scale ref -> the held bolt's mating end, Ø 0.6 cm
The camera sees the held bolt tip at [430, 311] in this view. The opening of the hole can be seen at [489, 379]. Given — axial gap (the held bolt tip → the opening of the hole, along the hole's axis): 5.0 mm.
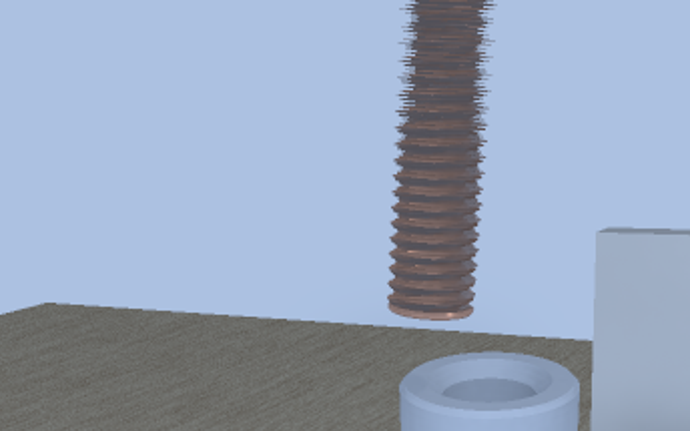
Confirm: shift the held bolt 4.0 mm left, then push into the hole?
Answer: No. That move goes the wrong way. Tilt the held bolt's back end 5 deg left and 5 deg closer to the camera, pivoting on its tip. Move the held bolt 4.0 mm right. Then push it straight in.
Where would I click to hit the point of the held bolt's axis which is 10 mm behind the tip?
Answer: [439, 152]
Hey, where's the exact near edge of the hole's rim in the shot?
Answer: [490, 396]
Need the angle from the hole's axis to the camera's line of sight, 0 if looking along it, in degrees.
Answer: 70
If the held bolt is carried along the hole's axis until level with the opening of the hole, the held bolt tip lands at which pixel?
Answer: [431, 382]
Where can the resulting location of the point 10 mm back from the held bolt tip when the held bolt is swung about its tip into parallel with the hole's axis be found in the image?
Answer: [427, 154]
